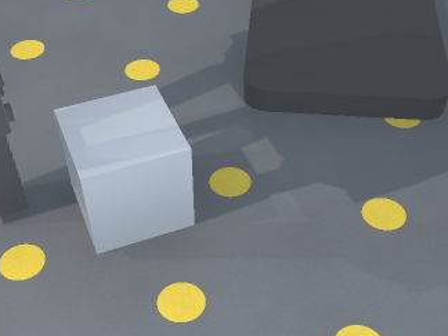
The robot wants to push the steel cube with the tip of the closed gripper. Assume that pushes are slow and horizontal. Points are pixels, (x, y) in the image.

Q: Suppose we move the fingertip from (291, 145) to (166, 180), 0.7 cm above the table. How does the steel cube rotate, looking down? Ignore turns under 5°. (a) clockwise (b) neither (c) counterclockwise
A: b
